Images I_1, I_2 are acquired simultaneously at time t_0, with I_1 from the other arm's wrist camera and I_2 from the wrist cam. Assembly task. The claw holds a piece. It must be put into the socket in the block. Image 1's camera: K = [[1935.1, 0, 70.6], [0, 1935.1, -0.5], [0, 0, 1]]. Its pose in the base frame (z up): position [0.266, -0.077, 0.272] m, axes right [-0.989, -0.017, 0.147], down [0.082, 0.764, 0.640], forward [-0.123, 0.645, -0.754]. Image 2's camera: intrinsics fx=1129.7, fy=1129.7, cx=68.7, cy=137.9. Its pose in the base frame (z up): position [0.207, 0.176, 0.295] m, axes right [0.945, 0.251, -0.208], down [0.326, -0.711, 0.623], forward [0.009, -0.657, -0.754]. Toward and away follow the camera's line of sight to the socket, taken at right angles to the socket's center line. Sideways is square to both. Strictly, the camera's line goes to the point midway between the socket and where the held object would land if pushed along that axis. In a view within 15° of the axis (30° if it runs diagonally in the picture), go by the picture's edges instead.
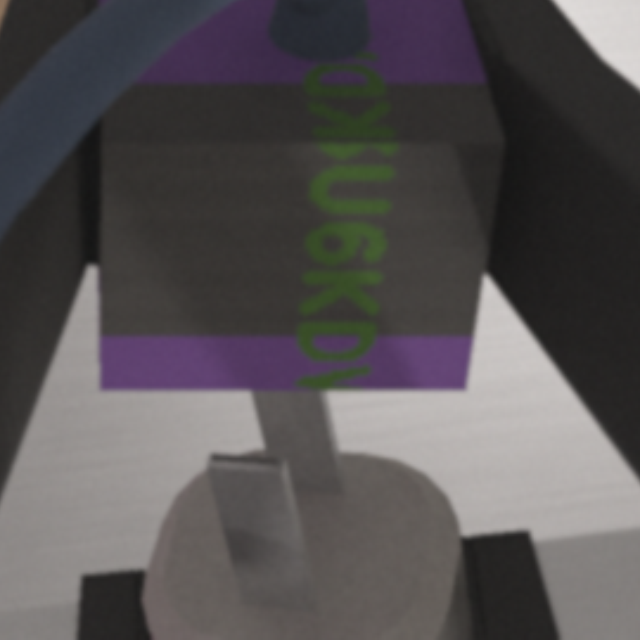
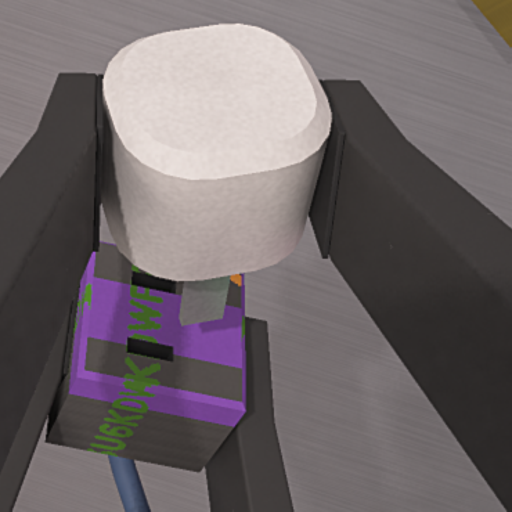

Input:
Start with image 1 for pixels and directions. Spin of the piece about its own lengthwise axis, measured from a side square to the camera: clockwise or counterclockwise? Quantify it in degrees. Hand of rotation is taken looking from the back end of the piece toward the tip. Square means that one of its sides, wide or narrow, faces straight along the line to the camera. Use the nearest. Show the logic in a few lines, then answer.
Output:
Across its tip, its midline runs from (225, 398) to (298, 403)
Square to the camera, that would run from (224, 409) to (298, 392)
So it's rolled about 23° counterclockwise
So: 23 degrees counterclockwise
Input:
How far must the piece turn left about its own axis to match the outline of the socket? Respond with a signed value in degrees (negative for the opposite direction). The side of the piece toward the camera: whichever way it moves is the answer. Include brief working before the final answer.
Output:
Across its tip, its midline runs from (225, 398) to (298, 403)
Matched to the socket, that would run from (224, 406) to (299, 394)
So it's rolled about 17° left
So: -17
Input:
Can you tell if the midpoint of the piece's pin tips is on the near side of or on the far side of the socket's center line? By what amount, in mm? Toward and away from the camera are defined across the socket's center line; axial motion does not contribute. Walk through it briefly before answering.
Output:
Image 1: tip at (261, 400), socket at (297, 280)
Image 2: tip at (188, 284), socket at (152, 315)
Let g be the gap along the axis, d the offset away from image 1's camera, and s the offset to the right in image 1
s ≈ -2.1 mm
In image 1 it looks 10.1 mm out along the axis: 0.75 g - 0.66 d - 0.01 s = 10.1
In image 2 it looks 6.8 mm out along the axis: 0.58 g + 0.71 d - 0.4 s = 6.8
Solving: g = 12.1 mm, d = -1.5 mm
So: 1.5 mm to the near side
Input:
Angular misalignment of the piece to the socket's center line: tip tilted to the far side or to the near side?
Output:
near side
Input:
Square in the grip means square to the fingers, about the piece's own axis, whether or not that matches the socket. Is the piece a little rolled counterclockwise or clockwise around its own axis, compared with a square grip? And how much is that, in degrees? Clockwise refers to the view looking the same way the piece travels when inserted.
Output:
14 degrees counterclockwise
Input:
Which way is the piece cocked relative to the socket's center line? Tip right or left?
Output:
left
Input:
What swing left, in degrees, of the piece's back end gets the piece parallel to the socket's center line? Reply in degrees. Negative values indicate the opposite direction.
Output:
+13
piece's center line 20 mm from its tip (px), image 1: (299, 558)
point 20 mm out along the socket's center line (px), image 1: (282, 456)
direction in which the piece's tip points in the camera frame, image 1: [-0.22, -0.81, -0.54]
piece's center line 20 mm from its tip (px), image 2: (200, 202)
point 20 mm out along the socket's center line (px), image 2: (190, 245)
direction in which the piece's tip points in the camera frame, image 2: [0.00, 0.67, 0.74]
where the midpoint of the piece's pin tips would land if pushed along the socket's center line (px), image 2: (165, 325)
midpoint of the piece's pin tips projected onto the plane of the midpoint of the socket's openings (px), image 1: (270, 291)
